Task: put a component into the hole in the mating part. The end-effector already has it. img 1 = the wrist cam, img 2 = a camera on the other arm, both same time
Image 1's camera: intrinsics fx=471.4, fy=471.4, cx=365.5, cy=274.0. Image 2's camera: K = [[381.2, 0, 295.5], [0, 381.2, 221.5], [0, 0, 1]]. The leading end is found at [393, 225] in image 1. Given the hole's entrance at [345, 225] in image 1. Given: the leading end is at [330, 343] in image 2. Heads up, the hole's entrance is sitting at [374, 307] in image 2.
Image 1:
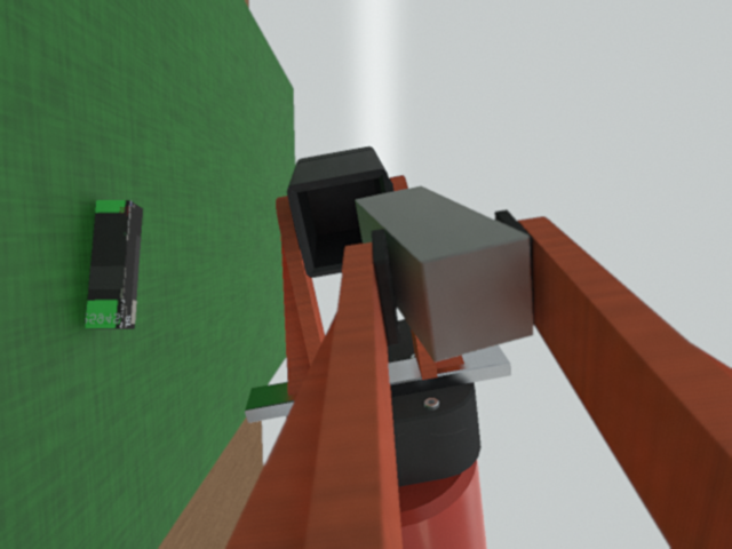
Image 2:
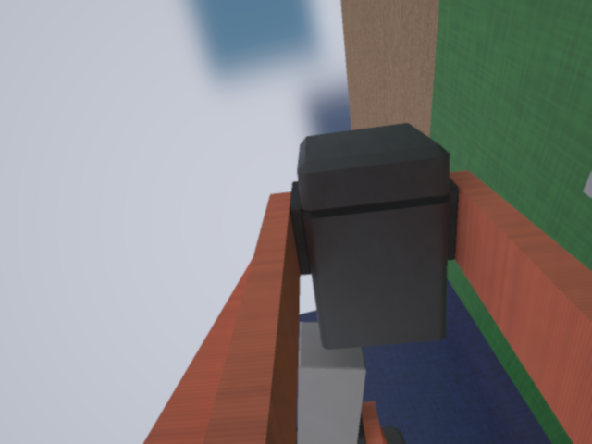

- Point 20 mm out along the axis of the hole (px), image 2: [378, 369]
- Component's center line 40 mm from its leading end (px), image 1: [455, 279]
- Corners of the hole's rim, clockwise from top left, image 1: [296, 193], [379, 178], [391, 255], [313, 269]
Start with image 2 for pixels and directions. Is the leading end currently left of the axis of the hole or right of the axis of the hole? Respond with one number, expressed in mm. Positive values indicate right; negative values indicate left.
-11.8
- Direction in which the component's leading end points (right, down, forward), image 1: [-0.20, -0.32, 0.93]
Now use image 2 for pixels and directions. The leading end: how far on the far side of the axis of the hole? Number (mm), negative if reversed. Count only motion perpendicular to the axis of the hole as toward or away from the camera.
1.1
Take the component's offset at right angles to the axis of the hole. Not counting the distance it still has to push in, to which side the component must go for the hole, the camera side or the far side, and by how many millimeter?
To the camera side, 1.1 mm.
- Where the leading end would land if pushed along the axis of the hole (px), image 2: [325, 307]
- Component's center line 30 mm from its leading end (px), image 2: [325, 419]
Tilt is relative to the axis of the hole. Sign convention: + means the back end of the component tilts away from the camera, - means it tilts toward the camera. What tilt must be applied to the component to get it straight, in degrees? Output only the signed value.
-2.8
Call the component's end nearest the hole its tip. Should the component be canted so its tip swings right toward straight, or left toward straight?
Left
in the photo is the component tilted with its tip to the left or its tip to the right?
right
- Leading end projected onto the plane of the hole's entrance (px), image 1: [388, 212]
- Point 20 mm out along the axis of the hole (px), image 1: [348, 252]
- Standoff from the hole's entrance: 11.3 mm
